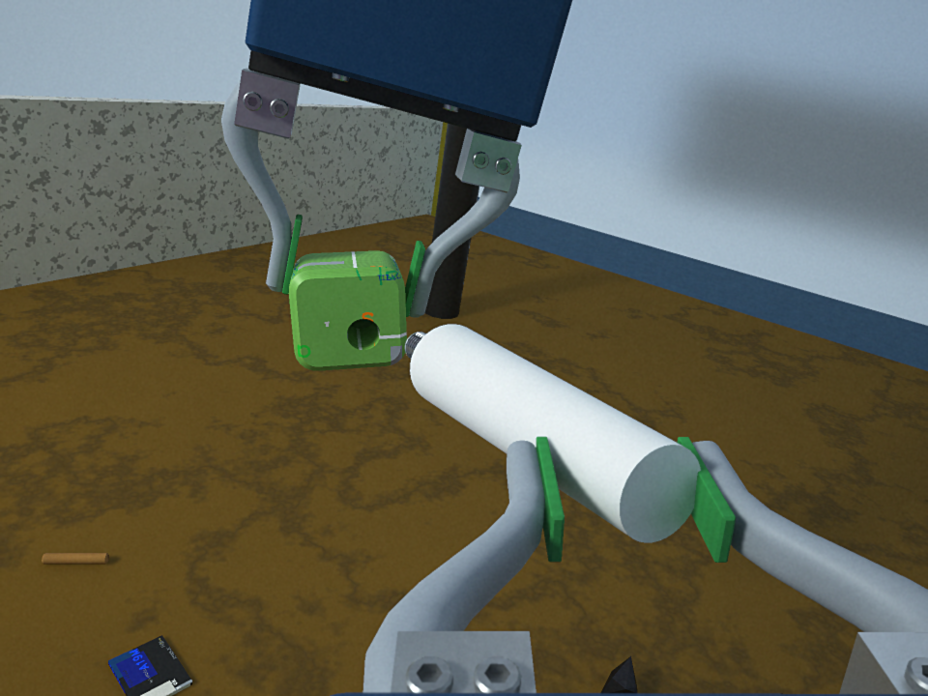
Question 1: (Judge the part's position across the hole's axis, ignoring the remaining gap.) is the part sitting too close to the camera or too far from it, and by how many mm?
too far from the camera, 4 mm
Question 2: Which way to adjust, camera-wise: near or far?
Near.
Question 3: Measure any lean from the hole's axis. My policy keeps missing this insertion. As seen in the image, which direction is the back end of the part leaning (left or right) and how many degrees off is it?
Right, 16.3 degrees
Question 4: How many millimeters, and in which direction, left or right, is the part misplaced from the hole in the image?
16 mm, right
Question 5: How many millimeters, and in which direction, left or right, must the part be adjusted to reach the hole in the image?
16 mm, left
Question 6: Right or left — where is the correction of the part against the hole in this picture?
Left
